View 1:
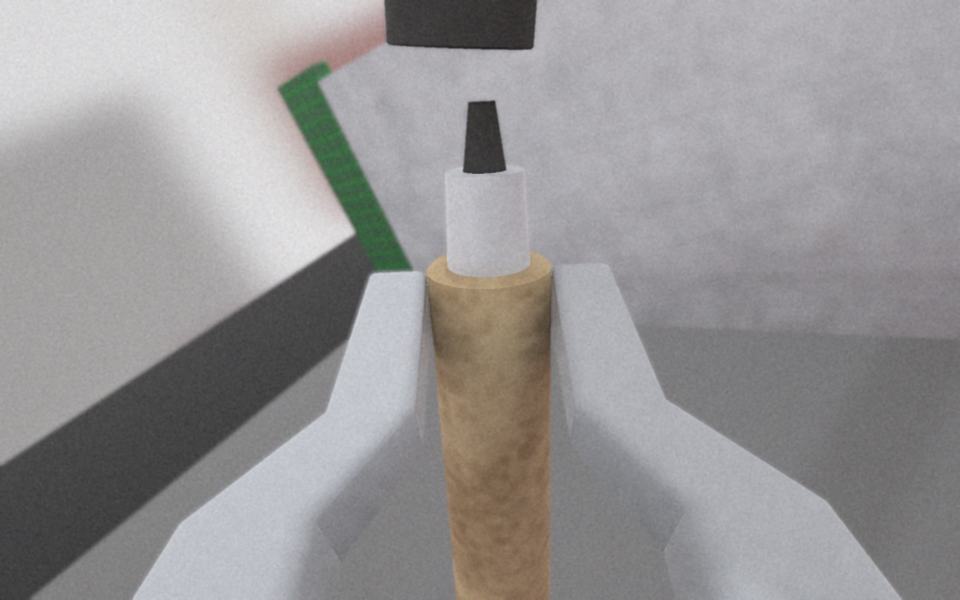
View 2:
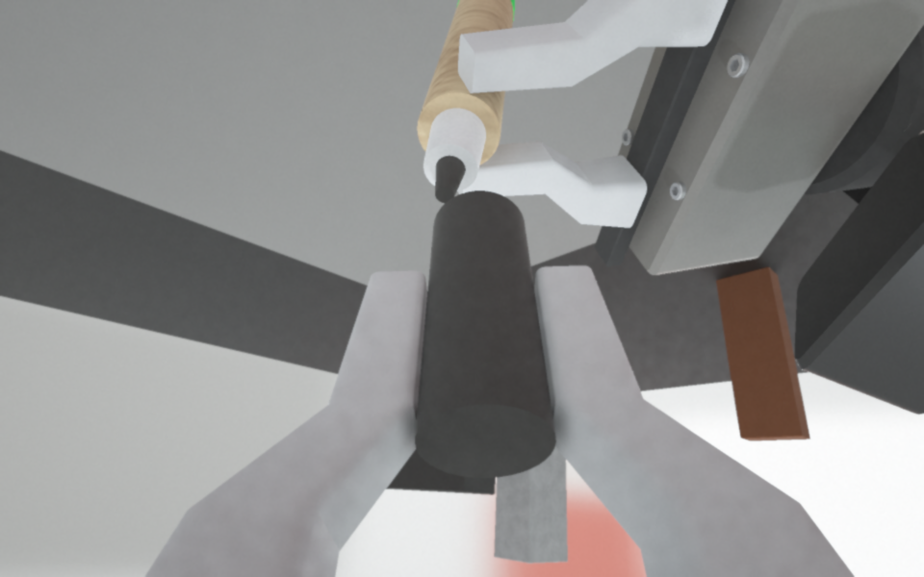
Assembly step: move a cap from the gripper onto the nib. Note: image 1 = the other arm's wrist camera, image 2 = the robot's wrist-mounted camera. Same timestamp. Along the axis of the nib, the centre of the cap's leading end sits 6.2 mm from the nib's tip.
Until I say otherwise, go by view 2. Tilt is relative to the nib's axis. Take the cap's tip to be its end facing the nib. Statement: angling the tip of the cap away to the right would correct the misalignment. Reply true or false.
true

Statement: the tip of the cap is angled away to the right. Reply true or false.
false

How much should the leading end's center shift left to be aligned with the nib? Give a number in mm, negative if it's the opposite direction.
7.7

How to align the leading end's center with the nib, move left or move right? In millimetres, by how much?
7.7 mm left

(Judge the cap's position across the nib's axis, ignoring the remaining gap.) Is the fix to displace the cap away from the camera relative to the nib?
No

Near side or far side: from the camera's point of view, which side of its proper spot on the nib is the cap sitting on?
Far side

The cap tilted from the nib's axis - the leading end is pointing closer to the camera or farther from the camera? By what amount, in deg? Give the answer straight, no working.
5° farther

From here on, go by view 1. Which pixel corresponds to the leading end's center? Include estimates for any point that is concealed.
(460, 47)

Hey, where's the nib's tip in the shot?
(481, 100)

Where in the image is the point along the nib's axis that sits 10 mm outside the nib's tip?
(478, 18)

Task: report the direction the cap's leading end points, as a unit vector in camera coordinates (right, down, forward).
[-0.03, 0.89, 0.46]

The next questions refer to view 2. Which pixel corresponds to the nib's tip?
(444, 195)

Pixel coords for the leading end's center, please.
(479, 229)

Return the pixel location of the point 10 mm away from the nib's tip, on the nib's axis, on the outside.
(437, 227)

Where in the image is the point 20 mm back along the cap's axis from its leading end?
(481, 301)

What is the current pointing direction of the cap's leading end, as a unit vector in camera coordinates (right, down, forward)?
[0.01, -0.68, 0.73]

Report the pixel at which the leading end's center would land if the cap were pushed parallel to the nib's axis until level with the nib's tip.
(481, 209)

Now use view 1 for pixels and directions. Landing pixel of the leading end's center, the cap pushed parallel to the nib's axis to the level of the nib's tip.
(463, 102)
